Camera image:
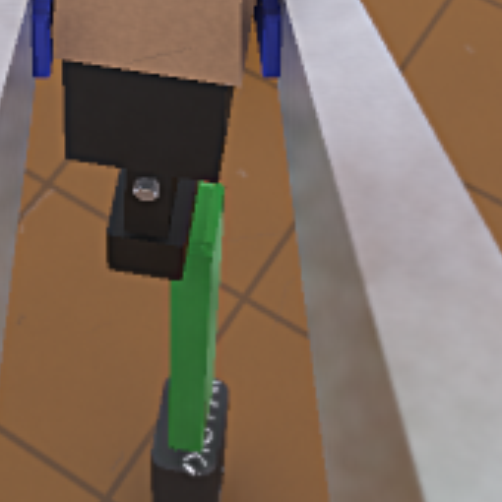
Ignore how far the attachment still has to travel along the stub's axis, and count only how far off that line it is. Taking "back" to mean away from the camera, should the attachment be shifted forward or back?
back
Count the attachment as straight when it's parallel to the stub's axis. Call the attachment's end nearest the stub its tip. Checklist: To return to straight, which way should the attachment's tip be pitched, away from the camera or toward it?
The tip should be pitched 3° toward the camera.
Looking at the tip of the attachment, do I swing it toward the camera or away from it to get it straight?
Toward
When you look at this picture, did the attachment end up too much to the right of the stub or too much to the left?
left
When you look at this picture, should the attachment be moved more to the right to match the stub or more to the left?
right
